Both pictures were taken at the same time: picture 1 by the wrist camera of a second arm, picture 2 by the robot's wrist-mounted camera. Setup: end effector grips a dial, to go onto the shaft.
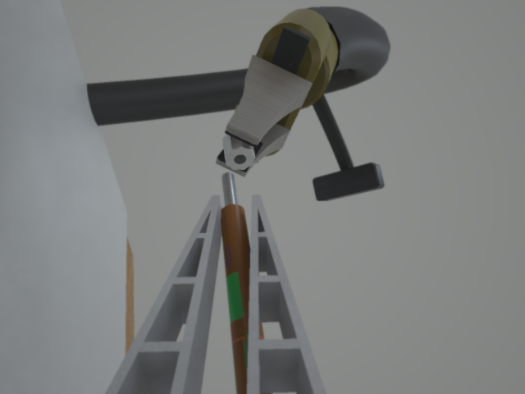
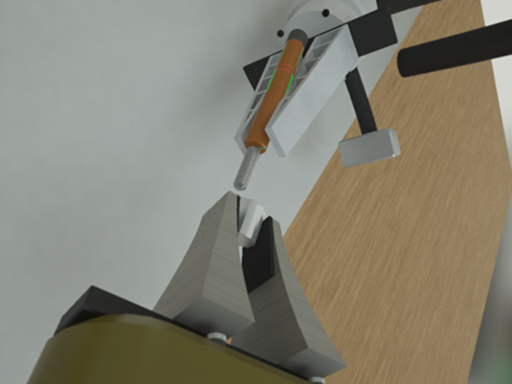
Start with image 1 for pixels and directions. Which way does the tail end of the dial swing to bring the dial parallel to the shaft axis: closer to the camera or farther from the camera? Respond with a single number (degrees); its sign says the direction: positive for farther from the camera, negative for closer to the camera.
0

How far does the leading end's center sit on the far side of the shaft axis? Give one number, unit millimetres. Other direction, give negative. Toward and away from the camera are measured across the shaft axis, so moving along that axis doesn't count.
-1.5

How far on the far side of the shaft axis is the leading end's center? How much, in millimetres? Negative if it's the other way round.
-1.5

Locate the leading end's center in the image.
(240, 159)

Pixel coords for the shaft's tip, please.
(227, 175)

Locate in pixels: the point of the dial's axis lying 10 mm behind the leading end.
(238, 146)

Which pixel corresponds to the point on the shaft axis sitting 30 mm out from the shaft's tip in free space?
(223, 137)

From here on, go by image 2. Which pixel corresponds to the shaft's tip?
(238, 188)

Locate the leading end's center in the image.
(247, 206)

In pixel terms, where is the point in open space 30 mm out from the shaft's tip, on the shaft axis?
(214, 250)

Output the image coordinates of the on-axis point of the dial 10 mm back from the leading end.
(239, 227)

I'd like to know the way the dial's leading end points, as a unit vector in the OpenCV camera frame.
[0.30, -0.83, 0.47]

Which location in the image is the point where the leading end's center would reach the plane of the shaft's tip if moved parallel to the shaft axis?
(253, 190)

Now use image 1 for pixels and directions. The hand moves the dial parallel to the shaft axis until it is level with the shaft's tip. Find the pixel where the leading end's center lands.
(242, 170)

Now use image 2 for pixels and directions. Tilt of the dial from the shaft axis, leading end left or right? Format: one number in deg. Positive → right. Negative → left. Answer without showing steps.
0
